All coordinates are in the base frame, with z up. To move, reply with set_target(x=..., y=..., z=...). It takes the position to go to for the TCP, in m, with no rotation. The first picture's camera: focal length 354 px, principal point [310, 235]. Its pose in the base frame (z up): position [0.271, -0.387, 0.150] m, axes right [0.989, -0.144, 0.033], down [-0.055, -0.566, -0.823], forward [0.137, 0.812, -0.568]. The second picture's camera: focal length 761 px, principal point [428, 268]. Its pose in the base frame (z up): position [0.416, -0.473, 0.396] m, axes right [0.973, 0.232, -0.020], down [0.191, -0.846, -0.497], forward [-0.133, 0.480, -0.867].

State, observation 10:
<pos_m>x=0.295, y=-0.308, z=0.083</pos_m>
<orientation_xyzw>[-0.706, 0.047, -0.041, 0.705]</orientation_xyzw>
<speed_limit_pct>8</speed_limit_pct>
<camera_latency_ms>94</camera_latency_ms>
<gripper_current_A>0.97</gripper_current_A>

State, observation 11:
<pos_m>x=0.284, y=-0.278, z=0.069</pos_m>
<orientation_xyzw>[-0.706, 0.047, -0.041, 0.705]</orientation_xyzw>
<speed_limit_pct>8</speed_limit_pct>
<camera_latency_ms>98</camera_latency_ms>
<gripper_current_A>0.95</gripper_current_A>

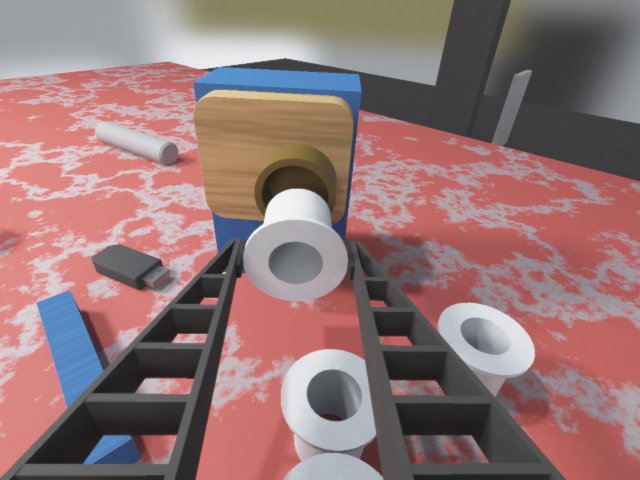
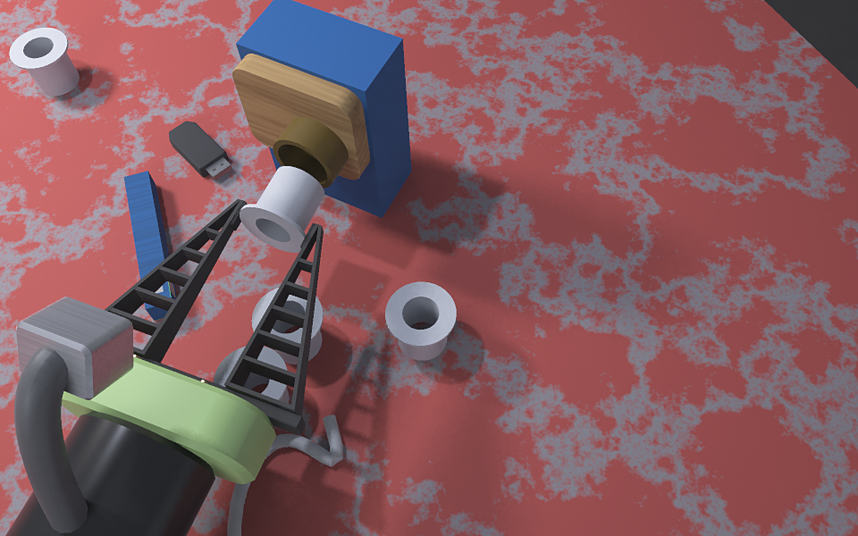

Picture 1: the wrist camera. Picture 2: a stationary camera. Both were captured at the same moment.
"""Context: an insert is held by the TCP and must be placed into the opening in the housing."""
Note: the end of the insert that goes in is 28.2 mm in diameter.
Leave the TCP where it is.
set_target(x=0.284, y=-0.278, z=0.069)
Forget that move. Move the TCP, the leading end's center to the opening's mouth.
set_target(x=0.283, y=-0.270, z=0.075)
